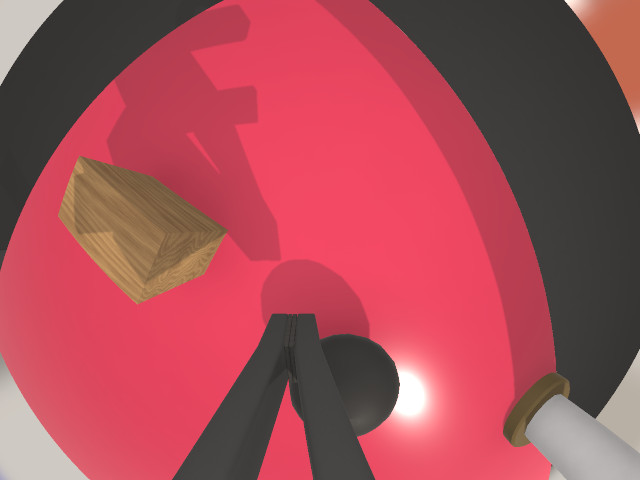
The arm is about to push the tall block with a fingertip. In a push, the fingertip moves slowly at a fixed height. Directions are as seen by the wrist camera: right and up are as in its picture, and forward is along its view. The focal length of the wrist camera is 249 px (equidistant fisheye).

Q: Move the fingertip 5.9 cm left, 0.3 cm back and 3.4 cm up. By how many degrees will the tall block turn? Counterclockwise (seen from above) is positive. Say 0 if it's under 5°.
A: 0

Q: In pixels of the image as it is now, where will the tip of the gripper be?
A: (165, 252)
